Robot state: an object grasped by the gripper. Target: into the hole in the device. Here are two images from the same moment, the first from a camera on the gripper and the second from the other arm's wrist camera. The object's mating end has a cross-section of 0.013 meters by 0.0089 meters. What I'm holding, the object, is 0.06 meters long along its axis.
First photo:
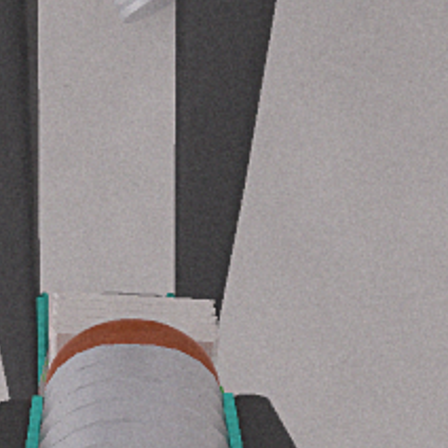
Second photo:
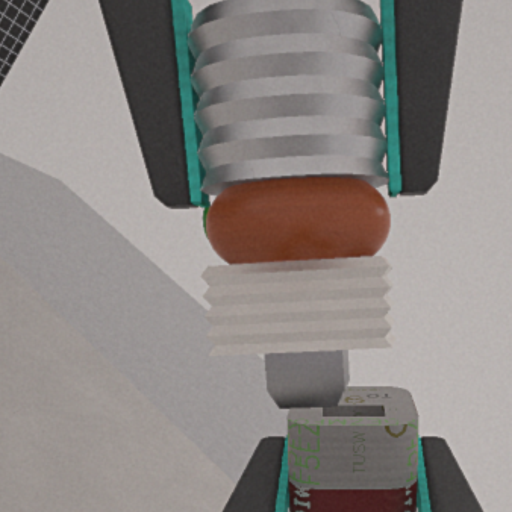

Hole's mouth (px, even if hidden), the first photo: [101, 409]
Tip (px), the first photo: [130, 307]
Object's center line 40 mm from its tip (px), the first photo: [133, 427]
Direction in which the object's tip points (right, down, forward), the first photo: [0.00, -0.53, 0.85]
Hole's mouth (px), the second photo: [353, 410]
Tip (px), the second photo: [311, 404]
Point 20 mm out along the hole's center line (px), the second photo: [353, 317]
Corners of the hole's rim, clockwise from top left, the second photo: [322, 405], [383, 405], [385, 416], [320, 416]
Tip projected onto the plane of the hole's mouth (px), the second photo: [311, 452]
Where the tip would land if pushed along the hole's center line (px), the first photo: [132, 290]
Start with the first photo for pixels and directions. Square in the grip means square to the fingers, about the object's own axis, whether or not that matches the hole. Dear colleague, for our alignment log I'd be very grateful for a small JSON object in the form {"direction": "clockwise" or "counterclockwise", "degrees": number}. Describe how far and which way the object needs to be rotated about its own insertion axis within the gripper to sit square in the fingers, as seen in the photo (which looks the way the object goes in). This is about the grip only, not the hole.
{"direction": "counterclockwise", "degrees": 5.2}
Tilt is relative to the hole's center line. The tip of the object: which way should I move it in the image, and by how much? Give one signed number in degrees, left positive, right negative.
-3.6°
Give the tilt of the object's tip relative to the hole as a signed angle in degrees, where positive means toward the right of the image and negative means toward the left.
-3.6°
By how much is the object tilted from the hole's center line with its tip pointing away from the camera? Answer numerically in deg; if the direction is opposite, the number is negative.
-3.5
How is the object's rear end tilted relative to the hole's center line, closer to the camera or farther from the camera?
Farther
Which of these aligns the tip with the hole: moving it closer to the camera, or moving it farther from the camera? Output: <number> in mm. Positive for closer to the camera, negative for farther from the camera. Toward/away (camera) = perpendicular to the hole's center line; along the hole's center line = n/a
-29.4
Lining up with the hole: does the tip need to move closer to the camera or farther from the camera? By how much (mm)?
Farther, 29.4 mm
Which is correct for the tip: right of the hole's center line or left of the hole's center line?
Right
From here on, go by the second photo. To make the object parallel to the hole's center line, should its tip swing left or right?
Left
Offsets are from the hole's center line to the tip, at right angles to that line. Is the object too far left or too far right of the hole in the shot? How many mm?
Left, 8.1 mm
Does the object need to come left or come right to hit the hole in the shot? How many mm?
Right, 8.1 mm
